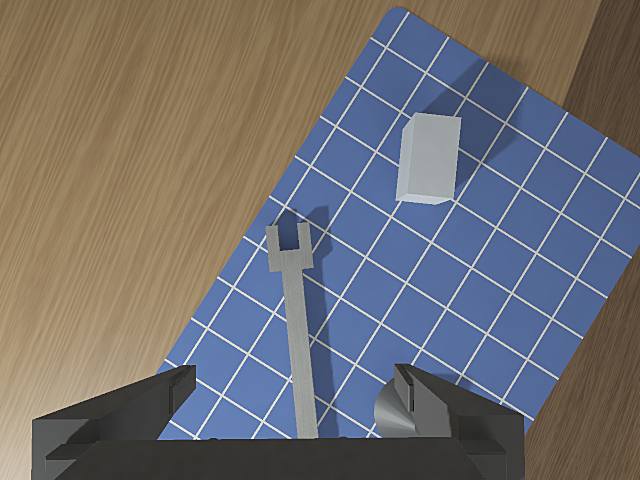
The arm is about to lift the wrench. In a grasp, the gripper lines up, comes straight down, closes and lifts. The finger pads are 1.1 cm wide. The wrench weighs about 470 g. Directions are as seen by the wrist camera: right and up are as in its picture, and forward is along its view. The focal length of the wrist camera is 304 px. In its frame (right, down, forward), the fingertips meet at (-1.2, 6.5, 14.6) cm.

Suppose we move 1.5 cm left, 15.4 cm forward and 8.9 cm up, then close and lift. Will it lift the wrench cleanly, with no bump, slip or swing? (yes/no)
no

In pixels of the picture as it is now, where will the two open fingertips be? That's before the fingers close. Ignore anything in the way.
(244, 216) and (340, 216)

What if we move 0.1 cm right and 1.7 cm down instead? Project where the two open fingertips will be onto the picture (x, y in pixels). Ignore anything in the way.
(198, 412) and (395, 410)

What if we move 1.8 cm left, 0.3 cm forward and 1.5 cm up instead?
(162, 342) and (356, 341)
